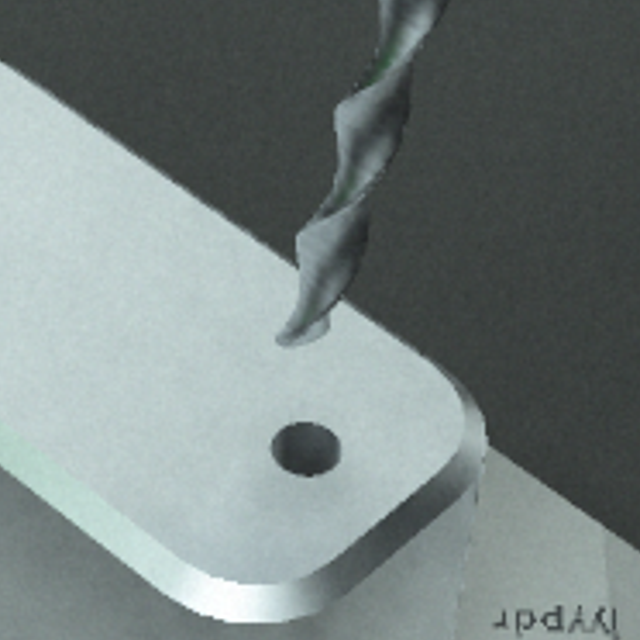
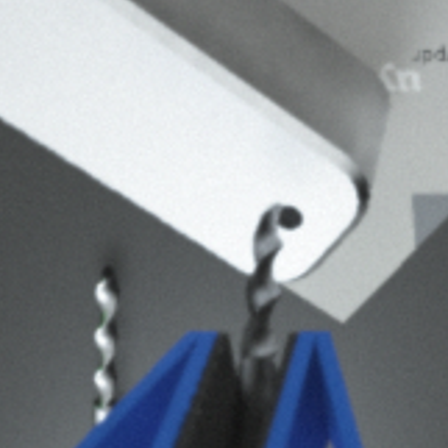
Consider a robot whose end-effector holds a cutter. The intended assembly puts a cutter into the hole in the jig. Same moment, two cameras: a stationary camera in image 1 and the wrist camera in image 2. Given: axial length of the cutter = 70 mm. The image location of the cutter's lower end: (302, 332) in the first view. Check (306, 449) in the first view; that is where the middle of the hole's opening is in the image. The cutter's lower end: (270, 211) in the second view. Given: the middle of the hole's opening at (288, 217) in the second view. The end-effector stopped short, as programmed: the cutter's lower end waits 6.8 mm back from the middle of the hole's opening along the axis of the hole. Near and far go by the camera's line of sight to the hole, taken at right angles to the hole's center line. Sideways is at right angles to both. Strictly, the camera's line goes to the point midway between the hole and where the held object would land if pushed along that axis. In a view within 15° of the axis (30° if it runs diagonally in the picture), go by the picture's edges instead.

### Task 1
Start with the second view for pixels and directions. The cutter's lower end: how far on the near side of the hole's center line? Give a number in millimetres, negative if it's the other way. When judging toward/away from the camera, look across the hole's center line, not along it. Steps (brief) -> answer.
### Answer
The second view: leading end at (270, 211), hole at (288, 217)
The first view: leading end at (302, 332), hole at (306, 449)
Let g be the gap along the axis, d the offset away from the second view's camera, and s the offset to the right in the second view
s ≈ -2.9 mm
In the second view it looks 0.0 mm out along the axis: 0.56 g + 0.83 d + 0.01 s = 0.0
In the first view it looks 8.5 mm out along the axis: 0.66 g - 0.71 d - 0.25 s = 8.5
Solving: g = 6.8 mm, d = -4.6 mm
=> 4.6
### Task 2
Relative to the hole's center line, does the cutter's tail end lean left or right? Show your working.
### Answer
Leading end at (270, 211)
50 mm back along its center line: (252, 426)
If it were straight, that would be at (194, 424)
The difference has a component of 55.9 px right
At about 8.24 px/mm, that's 55.9 / 8.24 = 6.8 mm
Its tail end leans asin(6.8 / 50) = 8° that way, so its leading end points left
=> right
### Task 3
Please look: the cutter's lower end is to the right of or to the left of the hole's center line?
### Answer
left
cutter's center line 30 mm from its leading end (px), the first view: (398, 34)
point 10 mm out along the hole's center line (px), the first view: (316, 357)
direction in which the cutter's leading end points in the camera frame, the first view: [-0.25, 0.69, 0.68]
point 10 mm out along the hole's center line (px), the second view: (277, 250)
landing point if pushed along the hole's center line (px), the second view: (278, 190)
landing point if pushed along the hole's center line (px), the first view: (296, 394)
